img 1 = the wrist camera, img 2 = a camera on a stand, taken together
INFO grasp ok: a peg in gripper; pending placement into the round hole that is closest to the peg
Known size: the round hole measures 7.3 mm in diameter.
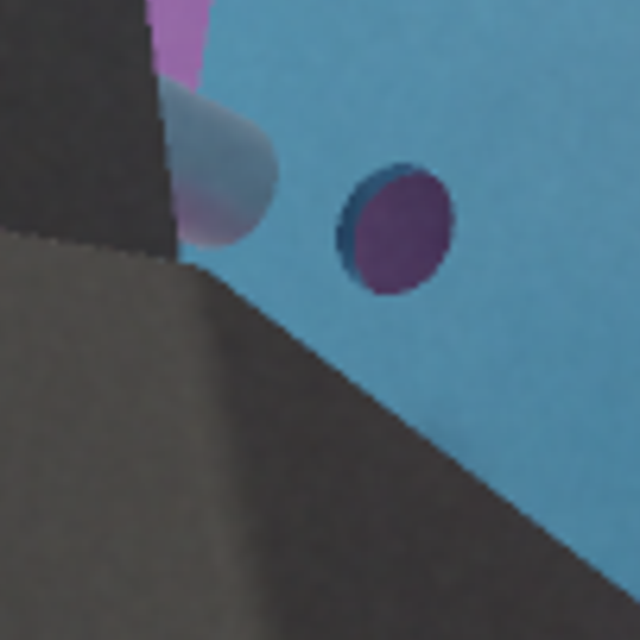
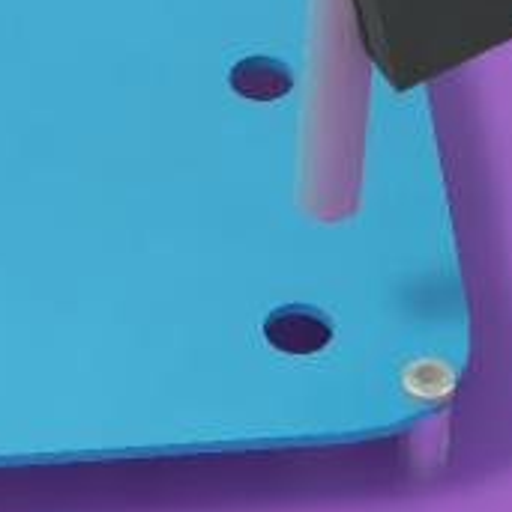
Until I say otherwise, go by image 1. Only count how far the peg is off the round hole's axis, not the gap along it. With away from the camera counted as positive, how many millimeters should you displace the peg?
2.2 mm
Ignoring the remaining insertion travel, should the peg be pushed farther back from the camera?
Yes.
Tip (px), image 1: [217, 180]
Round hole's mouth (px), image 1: [394, 229]
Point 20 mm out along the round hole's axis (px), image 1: [178, 117]
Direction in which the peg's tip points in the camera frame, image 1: [0.60, 0.37, 0.71]
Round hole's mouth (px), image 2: [298, 328]
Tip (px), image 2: [327, 199]
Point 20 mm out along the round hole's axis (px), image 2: [304, 195]
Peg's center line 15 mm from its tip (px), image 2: [336, 88]
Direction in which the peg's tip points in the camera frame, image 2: [-0.11, 0.71, 0.70]
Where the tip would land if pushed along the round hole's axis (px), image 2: [321, 317]
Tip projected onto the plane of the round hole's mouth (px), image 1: [409, 275]
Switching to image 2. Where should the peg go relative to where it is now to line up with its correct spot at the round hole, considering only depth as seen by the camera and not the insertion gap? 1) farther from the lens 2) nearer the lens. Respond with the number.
2
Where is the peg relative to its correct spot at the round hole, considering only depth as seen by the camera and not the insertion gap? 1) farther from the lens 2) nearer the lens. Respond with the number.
1
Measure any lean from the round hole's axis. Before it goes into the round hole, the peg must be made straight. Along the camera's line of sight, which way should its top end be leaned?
Toward the camera
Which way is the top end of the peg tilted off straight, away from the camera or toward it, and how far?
Away from the camera, 3 degrees
